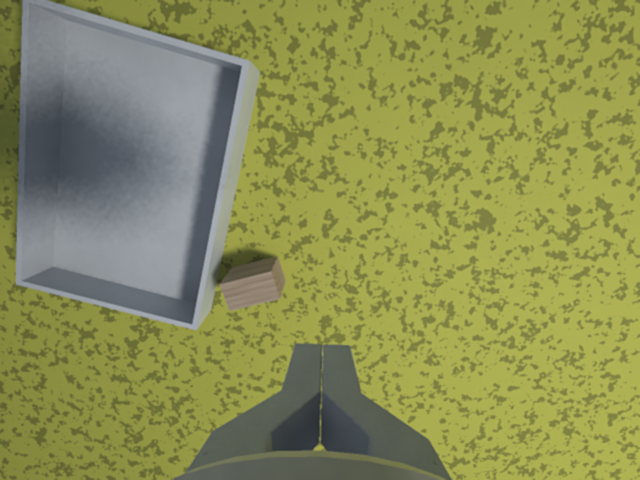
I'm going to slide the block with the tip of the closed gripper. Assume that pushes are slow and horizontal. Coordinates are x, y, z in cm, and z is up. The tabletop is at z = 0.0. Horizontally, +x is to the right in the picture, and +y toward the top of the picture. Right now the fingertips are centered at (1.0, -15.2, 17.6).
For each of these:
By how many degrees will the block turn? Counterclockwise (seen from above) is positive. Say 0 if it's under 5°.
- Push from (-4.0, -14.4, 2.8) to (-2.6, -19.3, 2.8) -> -60
